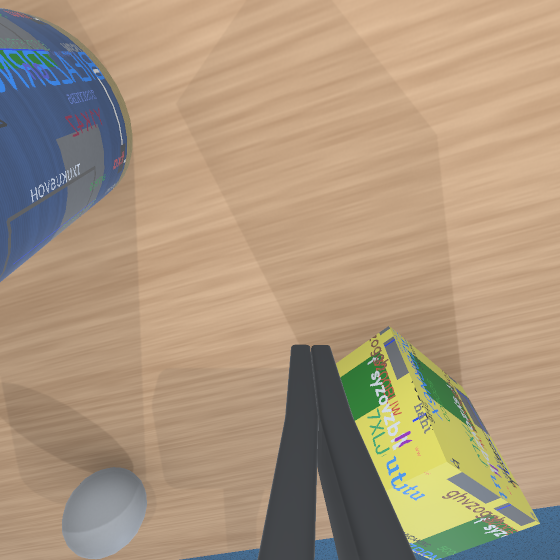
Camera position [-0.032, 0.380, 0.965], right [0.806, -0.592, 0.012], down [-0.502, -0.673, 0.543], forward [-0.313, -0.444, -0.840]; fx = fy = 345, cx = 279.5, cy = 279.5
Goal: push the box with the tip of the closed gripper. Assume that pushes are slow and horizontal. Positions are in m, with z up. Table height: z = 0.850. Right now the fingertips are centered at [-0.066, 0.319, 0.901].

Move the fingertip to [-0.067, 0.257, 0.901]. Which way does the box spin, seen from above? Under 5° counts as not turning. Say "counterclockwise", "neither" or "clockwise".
neither

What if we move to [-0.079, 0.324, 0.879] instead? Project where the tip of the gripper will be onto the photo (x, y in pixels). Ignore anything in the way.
[261, 324]

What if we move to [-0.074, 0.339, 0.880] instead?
[242, 288]
